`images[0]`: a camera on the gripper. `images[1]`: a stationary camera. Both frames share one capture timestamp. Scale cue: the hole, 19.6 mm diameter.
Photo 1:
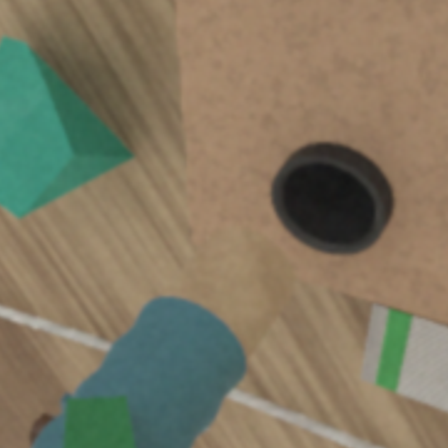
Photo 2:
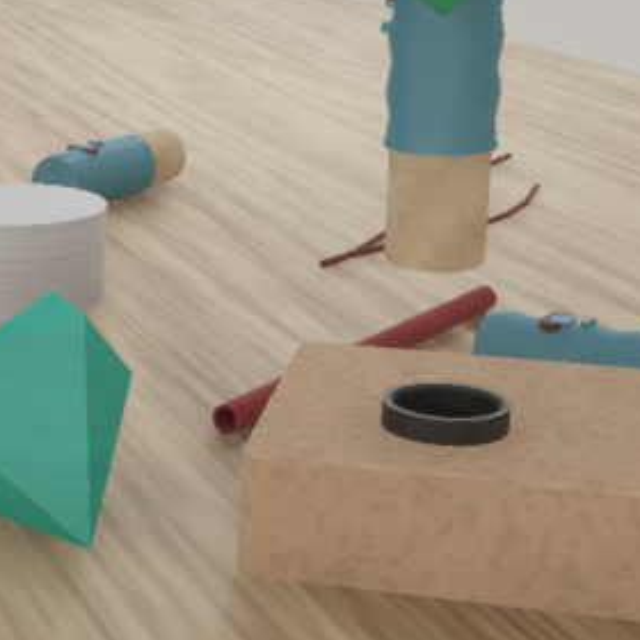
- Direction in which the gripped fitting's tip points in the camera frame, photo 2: [0.02, 0.95, 0.30]
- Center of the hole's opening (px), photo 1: (326, 207)
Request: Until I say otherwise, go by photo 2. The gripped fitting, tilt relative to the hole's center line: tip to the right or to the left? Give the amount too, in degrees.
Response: 1° right
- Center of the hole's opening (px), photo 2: (446, 400)
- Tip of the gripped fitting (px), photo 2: (434, 261)
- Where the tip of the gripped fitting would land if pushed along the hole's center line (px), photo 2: (424, 392)
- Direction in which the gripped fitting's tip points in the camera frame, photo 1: [0.54, -0.62, 0.57]
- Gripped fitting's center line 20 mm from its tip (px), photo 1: (196, 336)
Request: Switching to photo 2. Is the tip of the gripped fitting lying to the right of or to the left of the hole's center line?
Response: Left
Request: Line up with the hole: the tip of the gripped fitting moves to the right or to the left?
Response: Right
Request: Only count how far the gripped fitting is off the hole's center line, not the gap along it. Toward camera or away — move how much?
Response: 4.1 mm toward the camera.
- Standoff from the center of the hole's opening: 25.9 mm
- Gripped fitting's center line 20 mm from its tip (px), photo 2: (439, 156)
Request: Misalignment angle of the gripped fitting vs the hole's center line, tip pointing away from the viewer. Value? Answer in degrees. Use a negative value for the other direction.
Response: 0
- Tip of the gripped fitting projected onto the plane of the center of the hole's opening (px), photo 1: (306, 186)
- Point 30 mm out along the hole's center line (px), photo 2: (457, 246)
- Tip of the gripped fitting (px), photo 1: (249, 266)
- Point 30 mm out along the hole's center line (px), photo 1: (261, 302)
